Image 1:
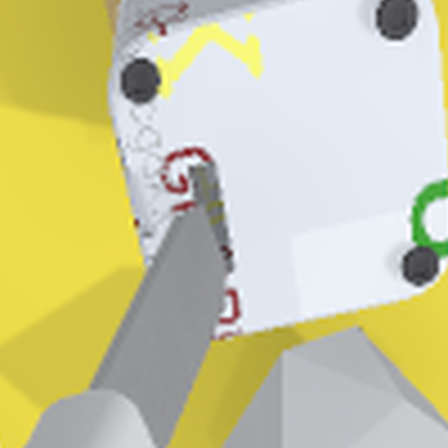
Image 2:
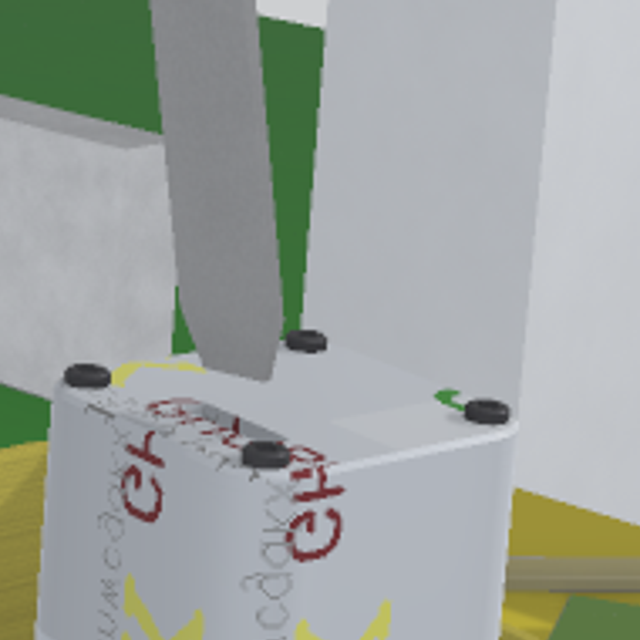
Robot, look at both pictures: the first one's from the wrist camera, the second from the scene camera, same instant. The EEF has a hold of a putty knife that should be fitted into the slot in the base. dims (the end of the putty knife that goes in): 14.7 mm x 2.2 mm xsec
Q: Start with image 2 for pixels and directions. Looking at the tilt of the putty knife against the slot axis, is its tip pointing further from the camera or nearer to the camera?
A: further
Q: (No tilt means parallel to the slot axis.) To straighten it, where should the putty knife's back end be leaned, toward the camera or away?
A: It should be leaned away from the camera.
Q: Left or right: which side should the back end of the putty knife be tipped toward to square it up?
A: Right
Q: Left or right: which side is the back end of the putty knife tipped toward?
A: Left
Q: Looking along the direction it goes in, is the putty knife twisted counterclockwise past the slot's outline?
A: Yes.
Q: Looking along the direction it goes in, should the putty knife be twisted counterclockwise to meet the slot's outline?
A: No.
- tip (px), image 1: (211, 237)
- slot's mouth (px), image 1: (211, 220)
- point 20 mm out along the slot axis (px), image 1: (211, 276)
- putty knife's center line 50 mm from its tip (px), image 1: (135, 405)
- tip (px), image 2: (237, 373)
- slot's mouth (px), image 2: (232, 422)
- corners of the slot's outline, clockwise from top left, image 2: (176, 406), (203, 401), (290, 439), (263, 444)
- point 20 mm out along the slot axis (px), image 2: (245, 263)
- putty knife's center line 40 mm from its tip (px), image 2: (207, 60)
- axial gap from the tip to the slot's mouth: 6.2 mm
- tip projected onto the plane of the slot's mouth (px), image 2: (233, 422)
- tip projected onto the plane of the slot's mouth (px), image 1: (211, 221)
